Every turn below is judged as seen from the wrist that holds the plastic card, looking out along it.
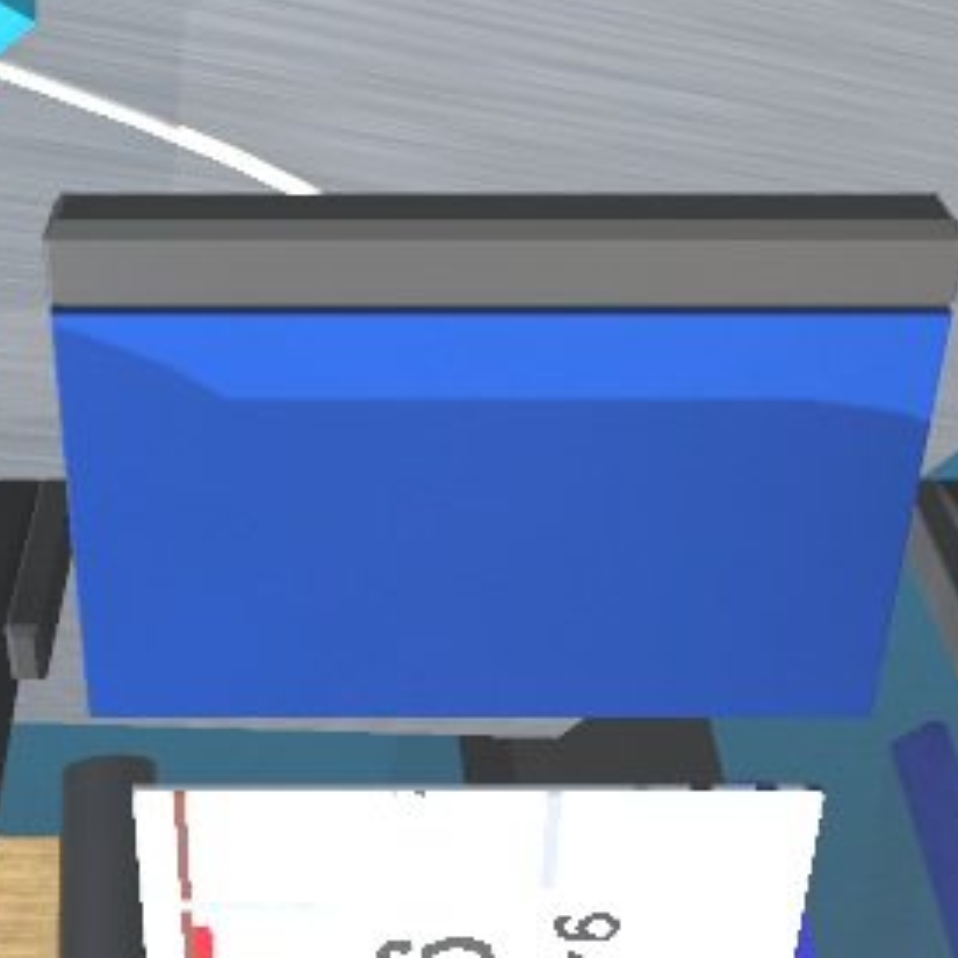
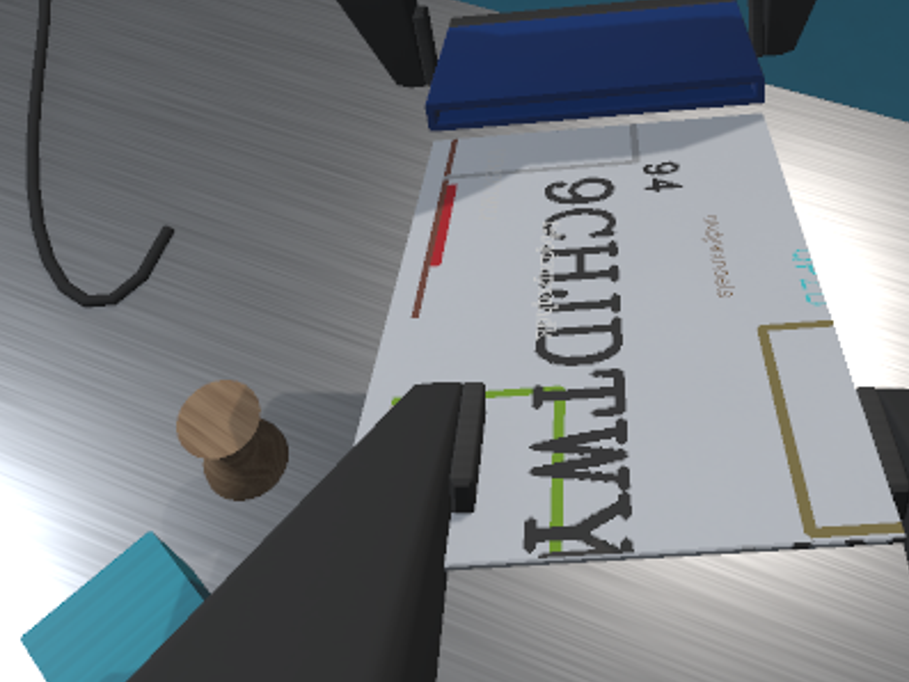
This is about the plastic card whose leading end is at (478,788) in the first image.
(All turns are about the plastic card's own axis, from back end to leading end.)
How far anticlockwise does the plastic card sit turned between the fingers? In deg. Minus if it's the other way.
+6
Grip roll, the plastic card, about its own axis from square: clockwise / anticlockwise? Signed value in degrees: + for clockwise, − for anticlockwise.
-6
